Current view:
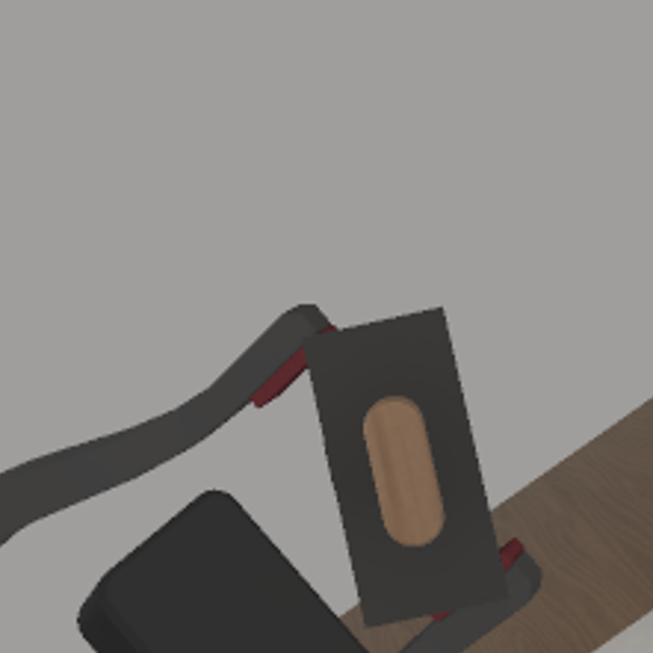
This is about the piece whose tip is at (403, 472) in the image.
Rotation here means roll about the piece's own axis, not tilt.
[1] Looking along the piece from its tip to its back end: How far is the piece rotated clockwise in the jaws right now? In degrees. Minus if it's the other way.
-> 28
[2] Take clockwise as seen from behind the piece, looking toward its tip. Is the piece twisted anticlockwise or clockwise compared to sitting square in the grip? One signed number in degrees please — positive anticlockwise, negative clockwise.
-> 28
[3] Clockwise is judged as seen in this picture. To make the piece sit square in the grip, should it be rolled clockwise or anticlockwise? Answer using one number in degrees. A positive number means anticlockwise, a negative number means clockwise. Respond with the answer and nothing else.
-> 28
